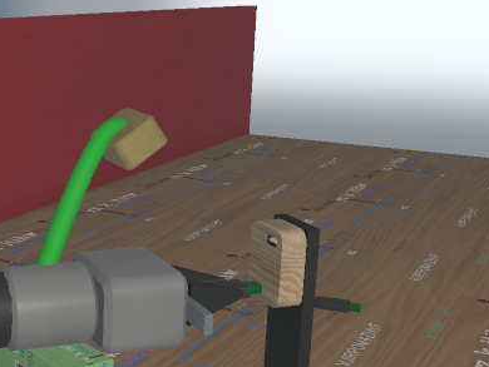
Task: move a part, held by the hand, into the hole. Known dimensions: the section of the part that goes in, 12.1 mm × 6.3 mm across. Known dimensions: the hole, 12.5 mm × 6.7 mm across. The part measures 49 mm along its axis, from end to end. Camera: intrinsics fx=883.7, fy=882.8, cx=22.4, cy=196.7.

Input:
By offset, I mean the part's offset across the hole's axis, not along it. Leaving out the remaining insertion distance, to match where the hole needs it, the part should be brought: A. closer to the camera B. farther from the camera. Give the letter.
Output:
A
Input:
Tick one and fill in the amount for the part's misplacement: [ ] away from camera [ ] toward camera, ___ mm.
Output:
Away from camera, 13.4 mm
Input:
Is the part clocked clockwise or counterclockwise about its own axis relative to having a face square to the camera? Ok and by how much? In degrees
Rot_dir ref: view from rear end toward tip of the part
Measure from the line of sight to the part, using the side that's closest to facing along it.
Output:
Can't tell exactly from this view: somewhere between 36 deg clockwise and 3 deg clockwise. A closer look or another angle would help.
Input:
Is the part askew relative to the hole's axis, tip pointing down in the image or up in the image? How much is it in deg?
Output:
0 deg
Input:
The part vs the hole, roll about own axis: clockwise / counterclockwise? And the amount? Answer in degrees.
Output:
Hard to tell from this view: probably between 17 deg clockwise and 16 deg counterclockwise. I'd look again from closer, or from another side.
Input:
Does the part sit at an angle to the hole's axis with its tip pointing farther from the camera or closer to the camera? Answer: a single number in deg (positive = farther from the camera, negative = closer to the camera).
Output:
0
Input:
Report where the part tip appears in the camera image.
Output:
[257, 286]
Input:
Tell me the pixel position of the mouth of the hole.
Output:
[272, 241]
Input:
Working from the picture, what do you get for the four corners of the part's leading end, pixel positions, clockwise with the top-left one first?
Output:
[253, 280], [262, 285], [262, 293], [253, 288]
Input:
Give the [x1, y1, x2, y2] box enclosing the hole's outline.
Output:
[267, 234, 277, 248]
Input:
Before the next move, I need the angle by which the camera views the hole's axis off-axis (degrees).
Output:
60
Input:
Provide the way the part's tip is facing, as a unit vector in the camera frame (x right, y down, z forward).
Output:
[0.97, -0.06, 0.25]
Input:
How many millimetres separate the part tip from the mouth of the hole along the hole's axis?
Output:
7.5 mm
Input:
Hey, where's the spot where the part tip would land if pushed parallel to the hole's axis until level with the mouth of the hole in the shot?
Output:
[267, 286]
